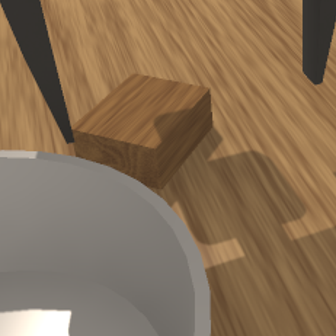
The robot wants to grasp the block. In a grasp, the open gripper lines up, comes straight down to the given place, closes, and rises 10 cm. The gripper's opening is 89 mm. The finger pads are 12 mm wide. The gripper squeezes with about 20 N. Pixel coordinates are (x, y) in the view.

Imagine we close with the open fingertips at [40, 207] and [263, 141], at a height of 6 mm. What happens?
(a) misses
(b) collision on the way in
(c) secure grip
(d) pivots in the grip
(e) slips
e
